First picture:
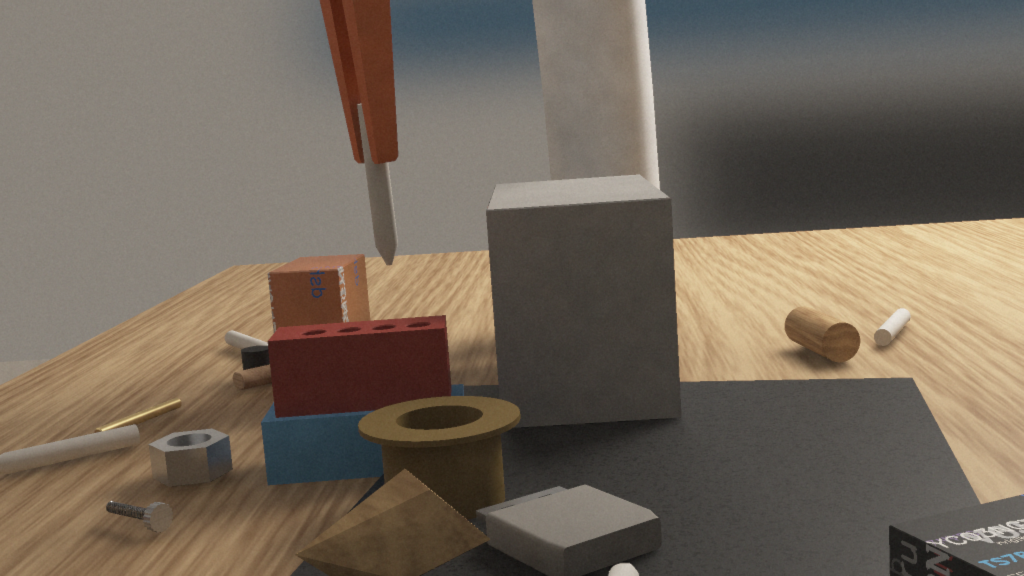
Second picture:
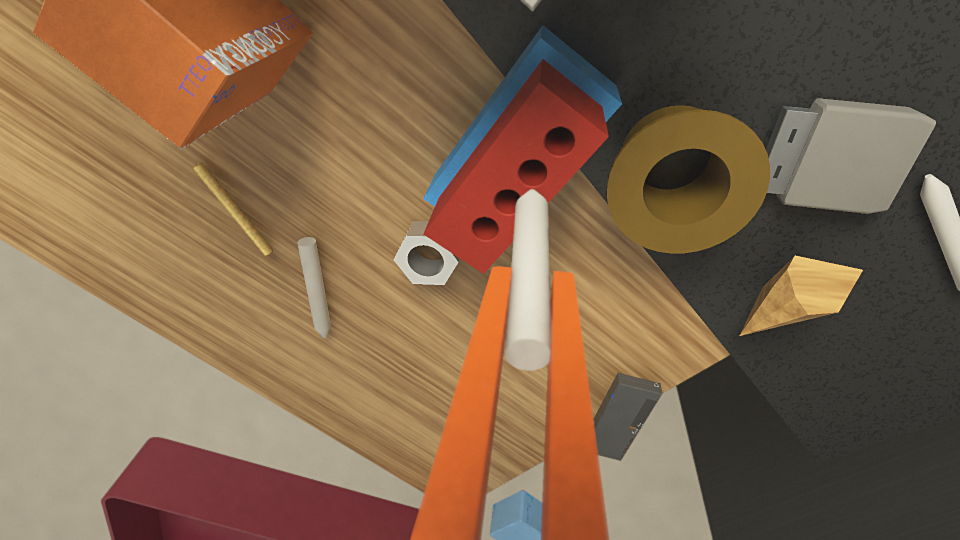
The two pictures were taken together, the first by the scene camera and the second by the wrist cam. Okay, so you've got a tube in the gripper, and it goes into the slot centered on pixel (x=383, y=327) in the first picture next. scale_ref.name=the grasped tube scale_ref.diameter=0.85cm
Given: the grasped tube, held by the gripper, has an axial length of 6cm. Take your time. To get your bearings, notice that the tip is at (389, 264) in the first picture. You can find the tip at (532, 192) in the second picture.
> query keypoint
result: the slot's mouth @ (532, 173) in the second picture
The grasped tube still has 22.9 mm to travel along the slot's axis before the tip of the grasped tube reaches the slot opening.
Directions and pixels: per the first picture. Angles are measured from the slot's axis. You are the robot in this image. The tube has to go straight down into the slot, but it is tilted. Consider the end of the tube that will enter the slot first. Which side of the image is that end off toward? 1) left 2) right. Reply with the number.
2

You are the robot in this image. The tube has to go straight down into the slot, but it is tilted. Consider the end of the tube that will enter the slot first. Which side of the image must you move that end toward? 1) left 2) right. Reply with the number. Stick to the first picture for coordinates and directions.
1

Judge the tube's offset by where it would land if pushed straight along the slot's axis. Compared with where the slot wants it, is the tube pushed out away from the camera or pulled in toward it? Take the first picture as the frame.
Pushed out

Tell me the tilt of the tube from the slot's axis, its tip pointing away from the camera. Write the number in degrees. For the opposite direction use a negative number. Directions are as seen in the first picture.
4

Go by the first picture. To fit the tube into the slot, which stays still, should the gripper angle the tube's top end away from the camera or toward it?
Angle the top end 4 degrees away from the camera.

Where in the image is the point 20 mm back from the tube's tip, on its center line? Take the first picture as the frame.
(382, 211)

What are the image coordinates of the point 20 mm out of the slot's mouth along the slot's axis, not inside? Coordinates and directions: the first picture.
(378, 274)

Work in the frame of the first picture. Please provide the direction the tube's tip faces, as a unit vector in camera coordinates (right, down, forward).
[0.10, 0.97, 0.23]

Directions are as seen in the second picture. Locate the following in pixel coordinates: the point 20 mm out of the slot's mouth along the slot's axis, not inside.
(529, 202)

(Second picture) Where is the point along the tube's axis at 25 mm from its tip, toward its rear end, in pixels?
(530, 246)

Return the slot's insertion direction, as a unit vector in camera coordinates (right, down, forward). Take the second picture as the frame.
[0.13, -0.56, 0.82]

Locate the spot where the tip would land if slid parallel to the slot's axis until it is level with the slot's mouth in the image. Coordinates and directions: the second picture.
(535, 159)

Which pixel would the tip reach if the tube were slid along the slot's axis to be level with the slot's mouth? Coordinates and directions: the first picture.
(394, 325)
